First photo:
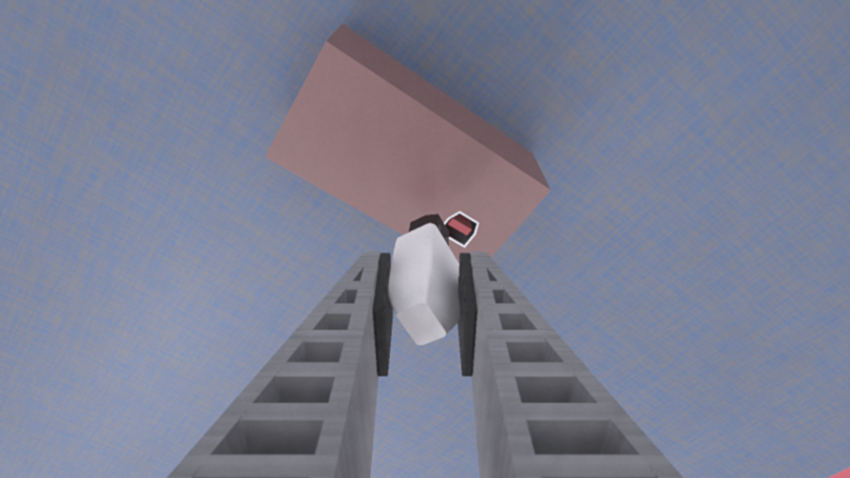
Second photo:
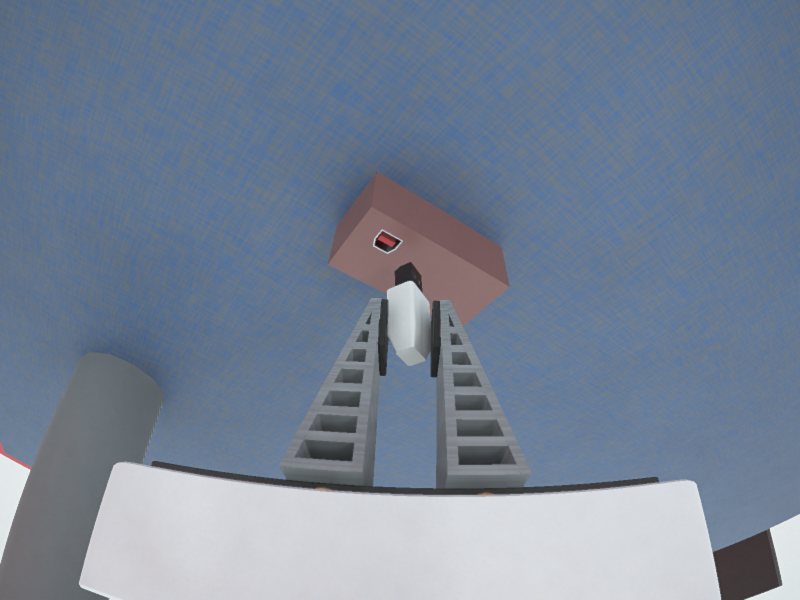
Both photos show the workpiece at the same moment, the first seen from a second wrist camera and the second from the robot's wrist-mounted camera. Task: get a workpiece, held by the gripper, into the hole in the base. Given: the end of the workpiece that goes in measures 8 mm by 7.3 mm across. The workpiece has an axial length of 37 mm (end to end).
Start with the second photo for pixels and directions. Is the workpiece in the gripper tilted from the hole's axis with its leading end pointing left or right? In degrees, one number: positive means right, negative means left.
-3
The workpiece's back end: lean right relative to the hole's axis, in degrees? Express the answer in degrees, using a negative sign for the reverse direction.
3
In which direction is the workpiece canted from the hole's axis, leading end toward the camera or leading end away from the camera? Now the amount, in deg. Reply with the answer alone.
toward, 2°
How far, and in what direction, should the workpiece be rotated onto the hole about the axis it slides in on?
27 degrees counterclockwise
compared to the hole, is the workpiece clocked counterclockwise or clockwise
clockwise
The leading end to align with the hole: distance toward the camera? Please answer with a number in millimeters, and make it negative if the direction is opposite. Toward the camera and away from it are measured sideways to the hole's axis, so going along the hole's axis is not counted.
5.3
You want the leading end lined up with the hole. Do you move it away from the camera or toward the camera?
toward
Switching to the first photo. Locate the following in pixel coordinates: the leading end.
(430, 228)
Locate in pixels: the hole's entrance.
(460, 228)
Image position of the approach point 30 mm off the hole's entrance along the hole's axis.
(468, 297)
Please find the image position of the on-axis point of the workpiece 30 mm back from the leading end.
(423, 300)
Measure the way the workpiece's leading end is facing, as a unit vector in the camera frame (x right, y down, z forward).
[0.06, -0.49, 0.87]
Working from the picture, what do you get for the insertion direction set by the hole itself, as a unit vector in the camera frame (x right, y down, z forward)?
[0.00, -0.53, 0.85]
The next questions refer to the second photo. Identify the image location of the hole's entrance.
(386, 242)
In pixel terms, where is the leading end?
(407, 271)
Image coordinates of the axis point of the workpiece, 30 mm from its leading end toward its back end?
(410, 338)
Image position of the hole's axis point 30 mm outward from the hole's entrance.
(380, 300)
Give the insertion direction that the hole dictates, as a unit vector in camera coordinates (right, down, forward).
[0.04, -0.72, 0.70]
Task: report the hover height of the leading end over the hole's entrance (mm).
9.6 mm
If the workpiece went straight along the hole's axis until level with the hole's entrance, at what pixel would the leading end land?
(407, 254)
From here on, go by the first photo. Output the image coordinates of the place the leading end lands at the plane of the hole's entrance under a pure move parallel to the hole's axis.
(430, 210)
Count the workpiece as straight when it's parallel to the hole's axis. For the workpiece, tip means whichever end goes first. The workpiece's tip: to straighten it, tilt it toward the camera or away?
Toward, by 2°.
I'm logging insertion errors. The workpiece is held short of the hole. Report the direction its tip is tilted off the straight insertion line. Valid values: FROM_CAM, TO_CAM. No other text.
FROM_CAM
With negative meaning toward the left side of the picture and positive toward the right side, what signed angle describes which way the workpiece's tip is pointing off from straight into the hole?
+3°
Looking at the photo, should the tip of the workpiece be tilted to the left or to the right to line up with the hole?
To the left.
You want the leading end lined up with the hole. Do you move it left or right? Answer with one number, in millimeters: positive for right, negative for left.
7.5
